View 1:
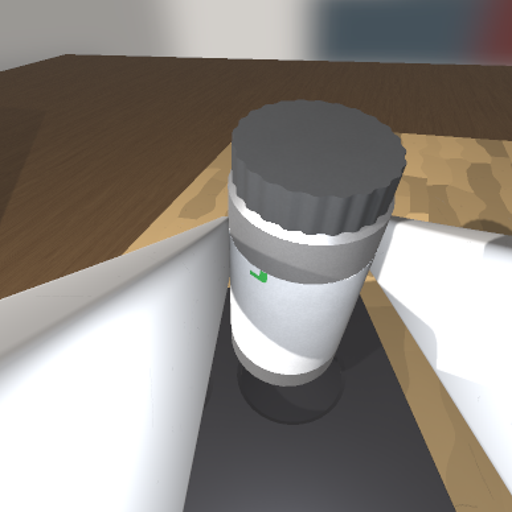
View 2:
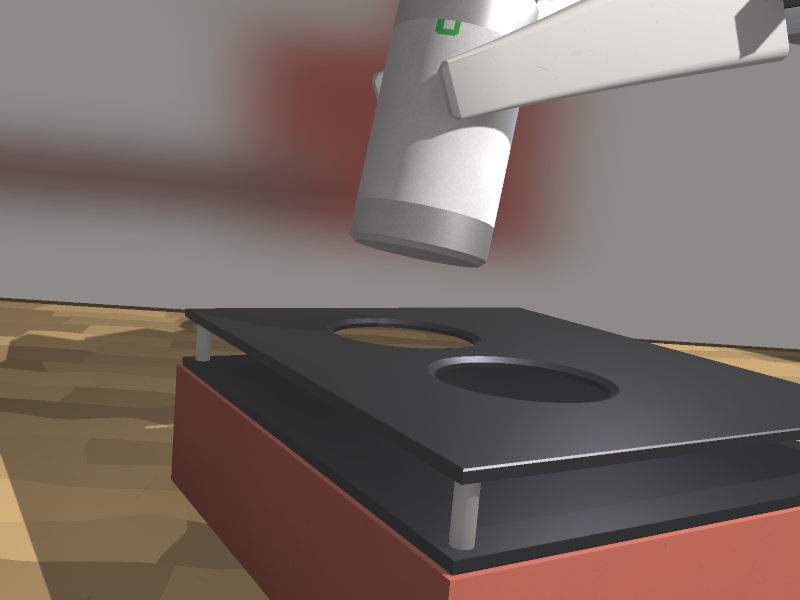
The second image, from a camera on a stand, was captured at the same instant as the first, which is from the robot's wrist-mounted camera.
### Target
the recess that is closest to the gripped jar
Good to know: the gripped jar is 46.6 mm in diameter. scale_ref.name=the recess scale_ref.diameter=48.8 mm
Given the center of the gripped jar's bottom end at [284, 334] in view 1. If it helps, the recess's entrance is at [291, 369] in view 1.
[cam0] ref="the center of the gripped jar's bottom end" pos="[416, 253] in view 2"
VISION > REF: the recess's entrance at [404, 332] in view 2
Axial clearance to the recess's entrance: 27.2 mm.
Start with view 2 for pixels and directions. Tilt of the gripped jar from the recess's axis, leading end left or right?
Left

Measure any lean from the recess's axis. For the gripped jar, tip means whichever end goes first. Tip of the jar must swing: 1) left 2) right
2

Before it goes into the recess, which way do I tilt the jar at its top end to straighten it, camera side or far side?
Camera side

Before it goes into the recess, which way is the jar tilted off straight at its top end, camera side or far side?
Far side

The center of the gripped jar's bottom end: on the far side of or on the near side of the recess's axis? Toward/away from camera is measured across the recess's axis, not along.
Near side

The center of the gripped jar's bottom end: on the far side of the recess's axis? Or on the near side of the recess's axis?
Near side

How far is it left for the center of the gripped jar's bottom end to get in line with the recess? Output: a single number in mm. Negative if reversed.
1.9

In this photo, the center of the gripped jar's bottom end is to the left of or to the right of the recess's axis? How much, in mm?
1.9 mm right

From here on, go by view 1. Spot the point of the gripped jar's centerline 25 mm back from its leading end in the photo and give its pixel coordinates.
[289, 303]

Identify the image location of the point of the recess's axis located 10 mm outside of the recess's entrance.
[291, 356]

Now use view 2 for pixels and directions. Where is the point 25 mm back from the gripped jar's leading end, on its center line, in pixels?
[432, 180]

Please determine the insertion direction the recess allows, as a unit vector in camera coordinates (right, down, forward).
[-0.09, 0.99, 0.14]

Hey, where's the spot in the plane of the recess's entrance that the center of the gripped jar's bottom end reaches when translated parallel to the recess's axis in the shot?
[409, 334]

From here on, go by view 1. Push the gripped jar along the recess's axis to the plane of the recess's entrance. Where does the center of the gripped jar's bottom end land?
[284, 370]

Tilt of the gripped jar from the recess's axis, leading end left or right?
Left

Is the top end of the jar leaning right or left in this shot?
Right.
